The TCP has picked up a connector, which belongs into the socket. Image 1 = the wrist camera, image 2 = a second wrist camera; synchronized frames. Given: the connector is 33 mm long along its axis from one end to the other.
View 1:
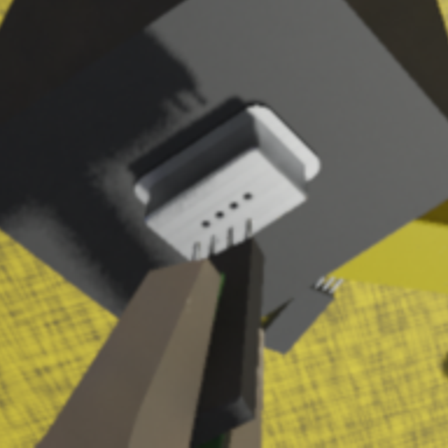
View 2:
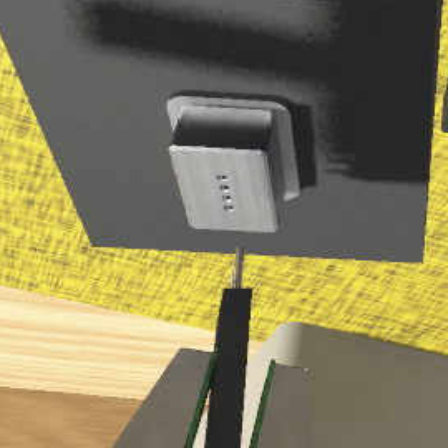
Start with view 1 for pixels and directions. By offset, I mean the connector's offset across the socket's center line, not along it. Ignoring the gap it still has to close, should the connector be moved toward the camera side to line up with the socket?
No
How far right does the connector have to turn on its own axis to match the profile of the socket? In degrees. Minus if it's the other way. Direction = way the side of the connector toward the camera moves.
-12
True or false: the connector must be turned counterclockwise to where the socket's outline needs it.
True
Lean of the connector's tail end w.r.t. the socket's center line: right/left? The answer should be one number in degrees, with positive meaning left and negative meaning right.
2
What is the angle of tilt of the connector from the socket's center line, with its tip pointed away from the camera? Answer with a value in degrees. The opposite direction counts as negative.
8
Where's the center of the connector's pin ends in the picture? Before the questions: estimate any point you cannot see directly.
[223, 233]
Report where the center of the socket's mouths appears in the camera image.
[226, 210]
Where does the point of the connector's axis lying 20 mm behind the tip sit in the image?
[209, 341]
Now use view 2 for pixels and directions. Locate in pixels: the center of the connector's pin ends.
[237, 261]
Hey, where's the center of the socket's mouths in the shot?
[225, 193]
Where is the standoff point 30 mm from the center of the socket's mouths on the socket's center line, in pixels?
[166, 418]
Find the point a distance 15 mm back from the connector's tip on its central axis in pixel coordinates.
[227, 376]
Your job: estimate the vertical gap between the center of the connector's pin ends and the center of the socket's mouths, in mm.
8.8
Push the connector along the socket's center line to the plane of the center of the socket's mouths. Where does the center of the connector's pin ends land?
[251, 204]
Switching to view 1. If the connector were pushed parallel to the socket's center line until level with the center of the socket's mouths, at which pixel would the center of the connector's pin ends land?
[225, 188]
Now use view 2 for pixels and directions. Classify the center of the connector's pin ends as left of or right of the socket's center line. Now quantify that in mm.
3.8 mm right
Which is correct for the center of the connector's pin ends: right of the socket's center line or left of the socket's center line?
Right
